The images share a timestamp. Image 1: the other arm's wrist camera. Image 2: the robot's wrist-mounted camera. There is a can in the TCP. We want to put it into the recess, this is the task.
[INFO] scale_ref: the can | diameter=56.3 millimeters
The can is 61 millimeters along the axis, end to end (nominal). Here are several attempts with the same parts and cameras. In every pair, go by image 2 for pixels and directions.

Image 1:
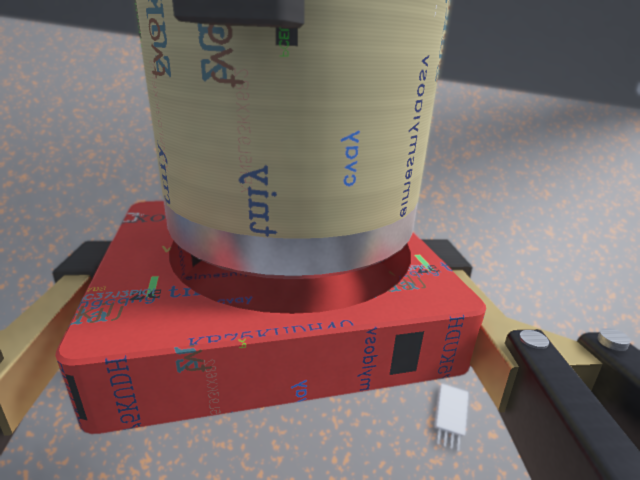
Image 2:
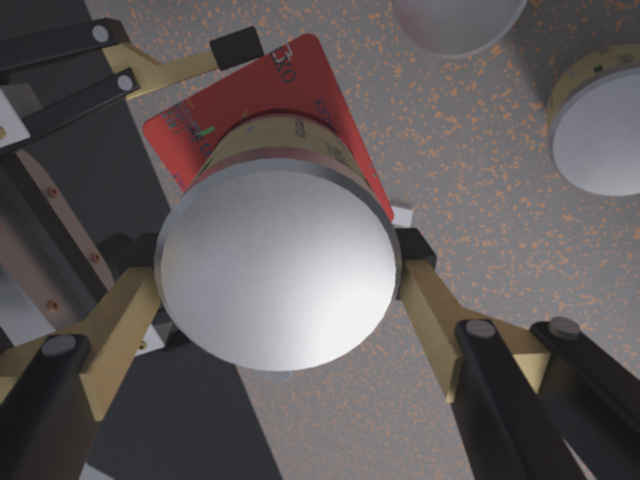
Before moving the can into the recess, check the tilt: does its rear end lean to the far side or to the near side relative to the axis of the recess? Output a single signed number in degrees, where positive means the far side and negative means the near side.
0

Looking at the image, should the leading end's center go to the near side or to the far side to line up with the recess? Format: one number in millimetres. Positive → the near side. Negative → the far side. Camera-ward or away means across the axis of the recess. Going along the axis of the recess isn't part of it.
0.0

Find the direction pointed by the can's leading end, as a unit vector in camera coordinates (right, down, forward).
[-0.07, -0.44, 0.90]

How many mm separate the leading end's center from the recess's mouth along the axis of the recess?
5.7 mm

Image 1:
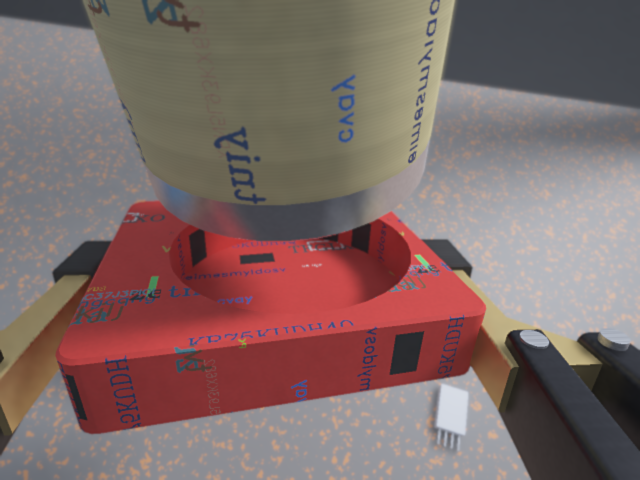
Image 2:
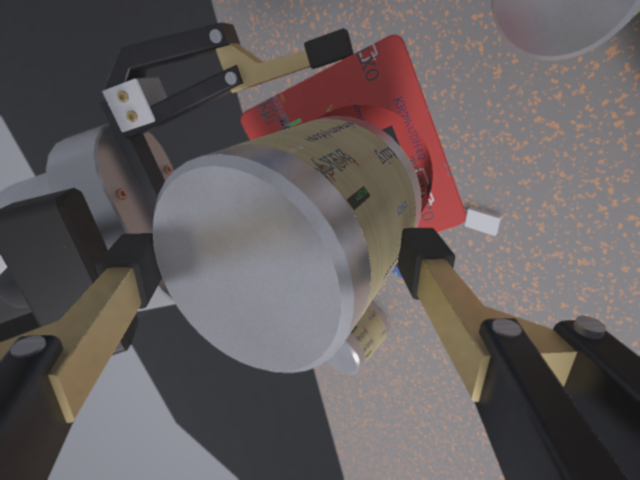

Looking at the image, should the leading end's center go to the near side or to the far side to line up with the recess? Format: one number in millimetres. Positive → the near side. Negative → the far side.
+1.0

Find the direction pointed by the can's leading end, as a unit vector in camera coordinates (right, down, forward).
[0.45, -0.39, 0.81]

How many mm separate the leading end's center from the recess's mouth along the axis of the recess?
21.4 mm

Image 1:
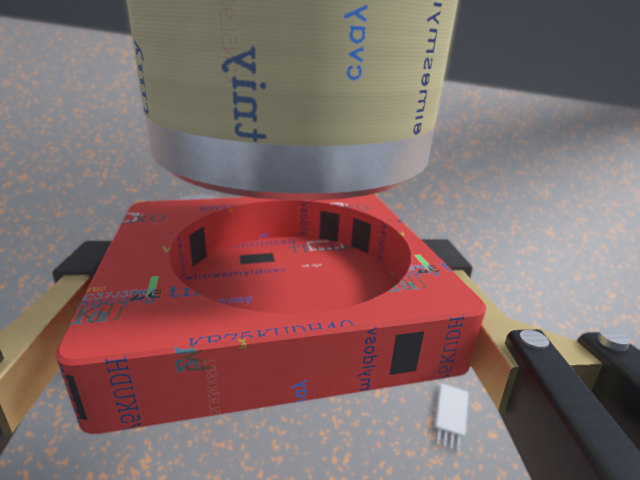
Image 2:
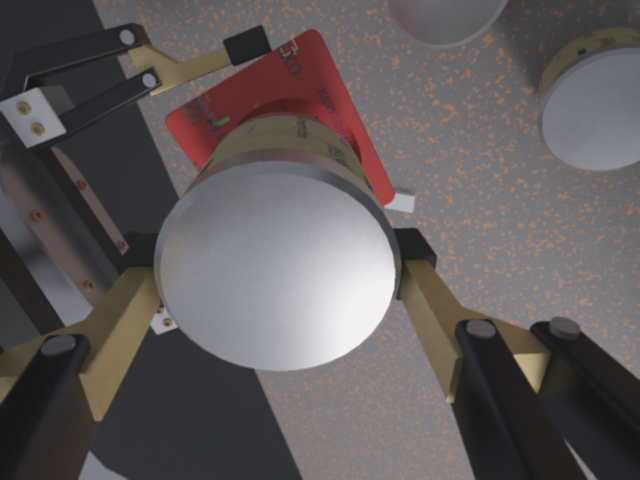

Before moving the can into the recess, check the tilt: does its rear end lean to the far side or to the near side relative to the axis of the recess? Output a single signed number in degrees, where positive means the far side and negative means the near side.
+1

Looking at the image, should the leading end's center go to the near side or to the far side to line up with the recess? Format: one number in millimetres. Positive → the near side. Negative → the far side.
+0.7

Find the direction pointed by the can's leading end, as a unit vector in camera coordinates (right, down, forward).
[-0.05, -0.46, 0.89]

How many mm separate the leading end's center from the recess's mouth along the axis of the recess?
22.6 mm

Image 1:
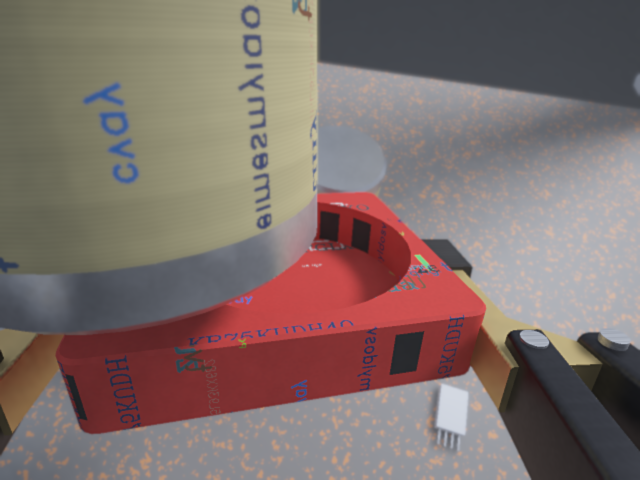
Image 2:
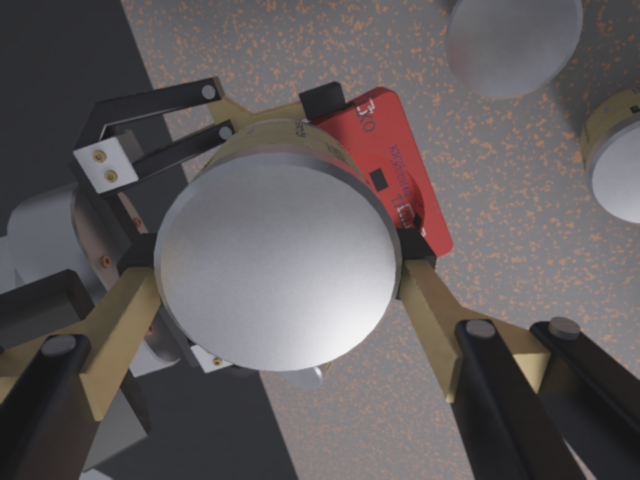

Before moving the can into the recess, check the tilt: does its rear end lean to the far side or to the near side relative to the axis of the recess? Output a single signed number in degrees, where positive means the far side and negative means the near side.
-2

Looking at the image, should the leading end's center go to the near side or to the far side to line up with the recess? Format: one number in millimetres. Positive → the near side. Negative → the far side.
-21.8

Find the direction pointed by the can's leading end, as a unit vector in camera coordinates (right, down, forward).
[-0.07, -0.40, 0.91]

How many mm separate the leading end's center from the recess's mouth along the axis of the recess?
13.0 mm

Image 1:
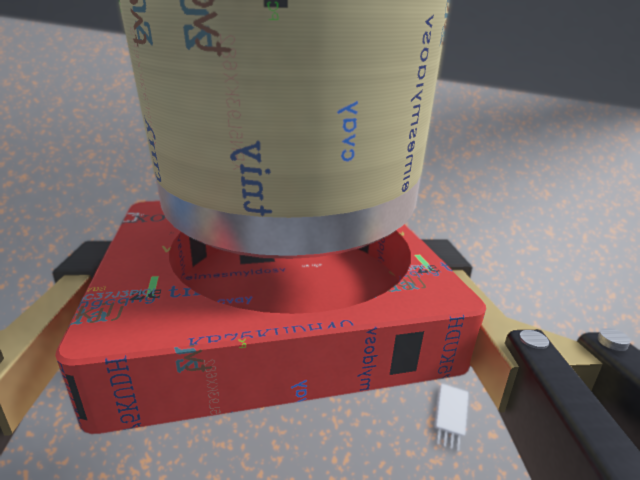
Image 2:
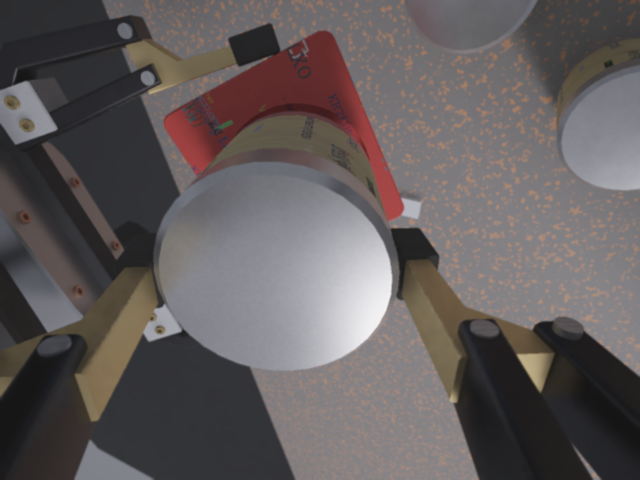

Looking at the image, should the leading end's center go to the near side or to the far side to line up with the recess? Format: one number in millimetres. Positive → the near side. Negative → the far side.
-0.3

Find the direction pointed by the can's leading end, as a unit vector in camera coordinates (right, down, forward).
[0.03, -0.46, 0.89]

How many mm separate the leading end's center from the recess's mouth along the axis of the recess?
12.2 mm

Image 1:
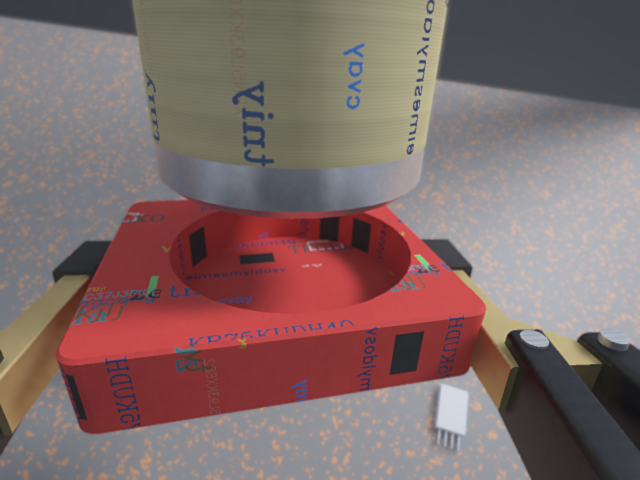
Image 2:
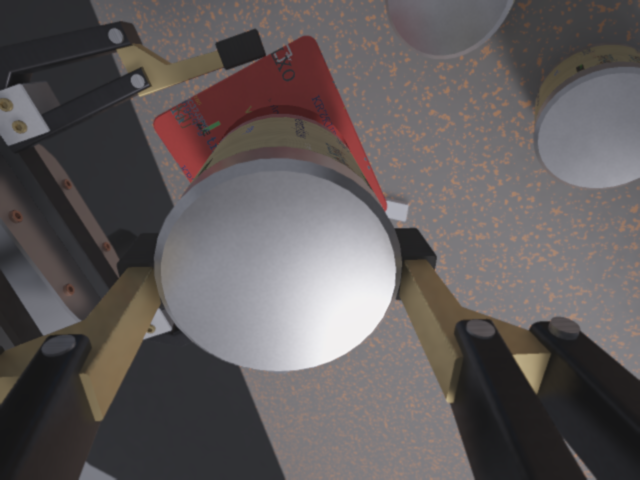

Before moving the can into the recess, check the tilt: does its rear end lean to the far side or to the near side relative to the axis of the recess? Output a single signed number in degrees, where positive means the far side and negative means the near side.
0

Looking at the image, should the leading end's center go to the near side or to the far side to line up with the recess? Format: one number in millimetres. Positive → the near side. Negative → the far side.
-0.4

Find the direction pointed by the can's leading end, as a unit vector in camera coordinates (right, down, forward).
[-0.07, -0.44, 0.90]

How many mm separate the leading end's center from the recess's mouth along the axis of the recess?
17.6 mm
